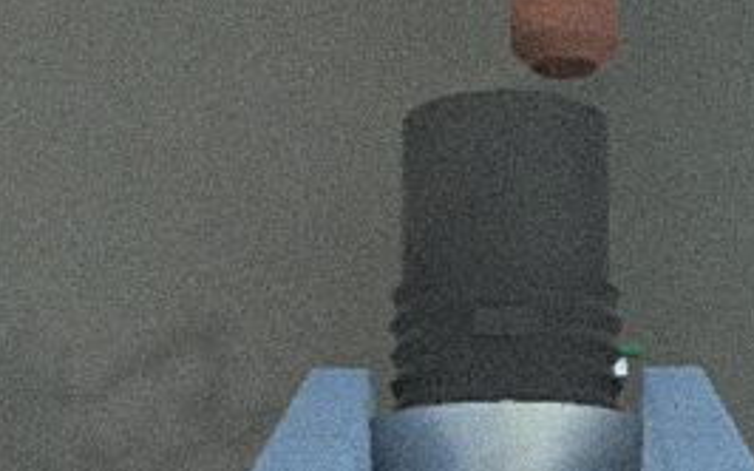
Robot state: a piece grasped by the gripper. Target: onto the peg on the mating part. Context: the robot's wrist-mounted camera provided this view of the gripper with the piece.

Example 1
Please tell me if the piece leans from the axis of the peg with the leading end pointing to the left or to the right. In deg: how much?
0 degrees

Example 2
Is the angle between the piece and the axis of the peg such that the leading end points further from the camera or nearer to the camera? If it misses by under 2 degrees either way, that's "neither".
neither

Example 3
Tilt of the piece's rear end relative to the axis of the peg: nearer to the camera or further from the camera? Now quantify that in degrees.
0 degrees

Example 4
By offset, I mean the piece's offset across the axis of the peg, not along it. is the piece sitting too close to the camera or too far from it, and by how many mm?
too close to the camera, 2.0 mm

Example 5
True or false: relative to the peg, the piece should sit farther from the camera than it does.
True
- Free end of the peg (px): [564, 67]
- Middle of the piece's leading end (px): [505, 124]
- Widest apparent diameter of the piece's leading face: 209 px
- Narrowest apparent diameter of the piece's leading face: 69 px
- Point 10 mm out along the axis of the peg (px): [565, 185]
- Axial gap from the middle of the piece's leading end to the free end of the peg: 5.5 mm
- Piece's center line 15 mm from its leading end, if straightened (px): [506, 306]
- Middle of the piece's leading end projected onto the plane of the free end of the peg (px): [505, 59]
